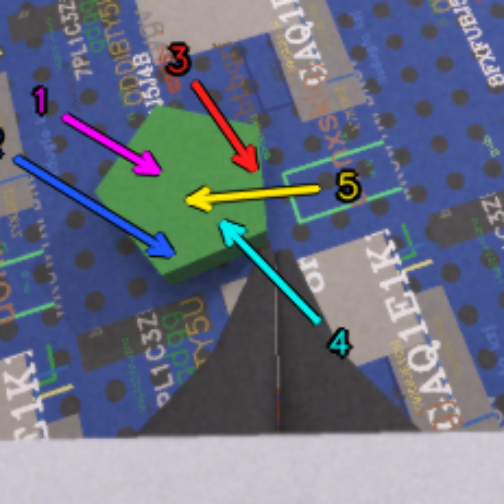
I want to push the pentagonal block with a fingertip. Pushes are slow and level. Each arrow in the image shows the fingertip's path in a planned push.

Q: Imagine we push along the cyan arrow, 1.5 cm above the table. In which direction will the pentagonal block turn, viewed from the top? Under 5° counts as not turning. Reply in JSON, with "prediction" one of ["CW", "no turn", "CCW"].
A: {"prediction": "no turn"}
